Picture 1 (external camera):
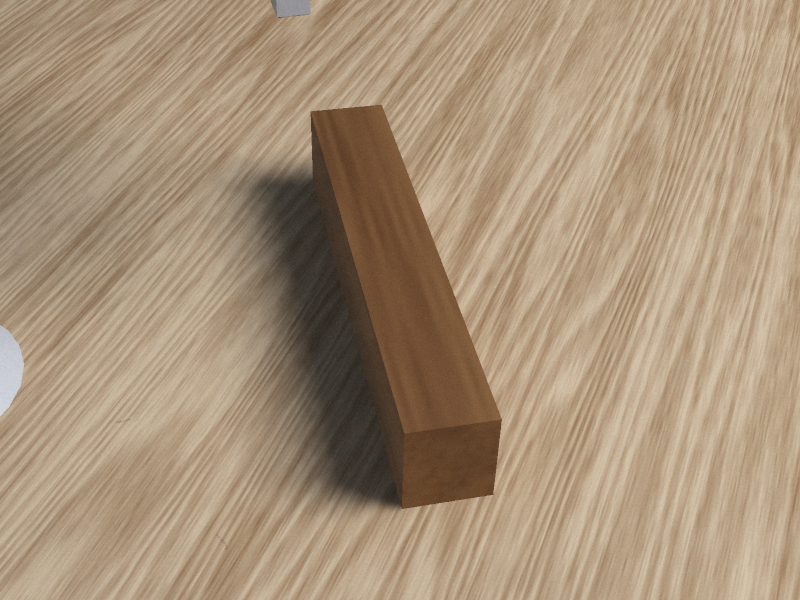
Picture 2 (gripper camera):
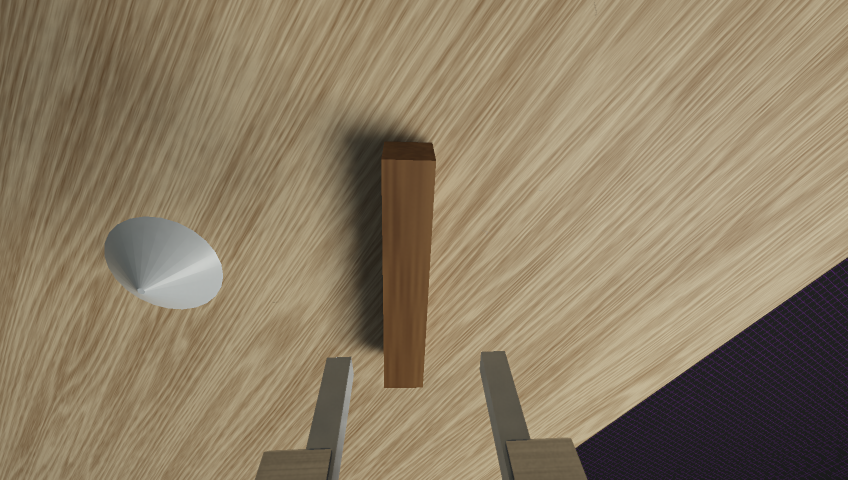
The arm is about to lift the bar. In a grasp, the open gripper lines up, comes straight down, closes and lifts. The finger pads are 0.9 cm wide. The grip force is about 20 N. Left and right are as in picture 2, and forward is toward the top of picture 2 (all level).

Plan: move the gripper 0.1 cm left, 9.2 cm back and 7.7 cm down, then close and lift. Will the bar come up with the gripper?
Yes

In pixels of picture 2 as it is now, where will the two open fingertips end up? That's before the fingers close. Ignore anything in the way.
[378, 374] and [450, 371]

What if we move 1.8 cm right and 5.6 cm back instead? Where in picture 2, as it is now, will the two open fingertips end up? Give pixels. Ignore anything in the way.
[404, 454] and [510, 449]

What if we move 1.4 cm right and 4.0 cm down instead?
[393, 296] and [495, 292]

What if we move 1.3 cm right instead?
[388, 363] and [515, 358]

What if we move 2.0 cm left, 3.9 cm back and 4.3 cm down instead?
[330, 355] and [422, 351]

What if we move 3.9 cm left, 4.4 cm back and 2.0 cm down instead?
[281, 401] and [383, 397]

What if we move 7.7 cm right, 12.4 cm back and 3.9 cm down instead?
[504, 454] and [579, 451]

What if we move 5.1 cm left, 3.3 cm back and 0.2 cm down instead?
[236, 422] and [351, 417]

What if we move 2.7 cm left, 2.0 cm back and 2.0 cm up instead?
[273, 453] and [409, 446]
